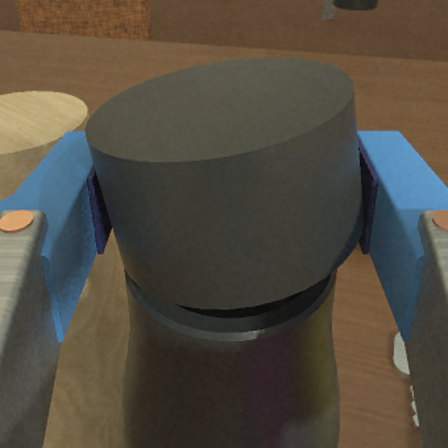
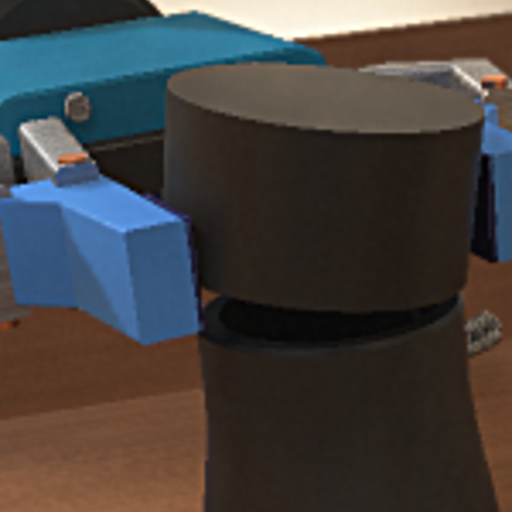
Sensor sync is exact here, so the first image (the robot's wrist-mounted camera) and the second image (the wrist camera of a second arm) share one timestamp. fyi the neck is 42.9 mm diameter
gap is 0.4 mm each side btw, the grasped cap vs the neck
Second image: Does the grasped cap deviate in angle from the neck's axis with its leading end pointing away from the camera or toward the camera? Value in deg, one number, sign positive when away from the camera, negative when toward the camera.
-1
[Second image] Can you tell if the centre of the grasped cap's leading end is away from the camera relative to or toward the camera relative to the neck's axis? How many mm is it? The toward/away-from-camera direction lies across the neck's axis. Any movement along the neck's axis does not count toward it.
1.2 mm toward
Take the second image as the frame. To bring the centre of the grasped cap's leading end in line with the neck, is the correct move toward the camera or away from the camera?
away
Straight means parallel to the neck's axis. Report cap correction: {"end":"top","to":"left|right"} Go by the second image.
{"end":"top","to":"left"}
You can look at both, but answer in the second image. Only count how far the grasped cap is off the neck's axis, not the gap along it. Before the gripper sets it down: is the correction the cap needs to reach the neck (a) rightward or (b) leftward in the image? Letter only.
a
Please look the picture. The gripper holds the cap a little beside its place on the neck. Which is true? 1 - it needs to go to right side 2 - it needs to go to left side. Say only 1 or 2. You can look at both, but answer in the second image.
1
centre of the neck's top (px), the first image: (230, 247)
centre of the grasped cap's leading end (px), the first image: (240, 218)
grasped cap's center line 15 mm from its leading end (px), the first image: (228, 152)
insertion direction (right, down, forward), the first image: [0.00, 0.92, 0.40]
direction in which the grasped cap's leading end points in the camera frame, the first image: [0.16, 0.93, 0.34]
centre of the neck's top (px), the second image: (329, 304)
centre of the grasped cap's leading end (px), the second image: (315, 266)
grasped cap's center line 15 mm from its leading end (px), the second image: (322, 170)
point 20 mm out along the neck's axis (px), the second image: (316, 179)
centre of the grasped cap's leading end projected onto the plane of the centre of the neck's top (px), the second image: (319, 308)
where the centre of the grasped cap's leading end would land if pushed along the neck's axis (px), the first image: (240, 246)
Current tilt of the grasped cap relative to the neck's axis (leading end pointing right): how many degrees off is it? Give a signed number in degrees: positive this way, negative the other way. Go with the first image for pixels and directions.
9
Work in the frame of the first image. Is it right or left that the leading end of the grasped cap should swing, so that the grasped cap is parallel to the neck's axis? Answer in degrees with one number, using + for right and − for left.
-9
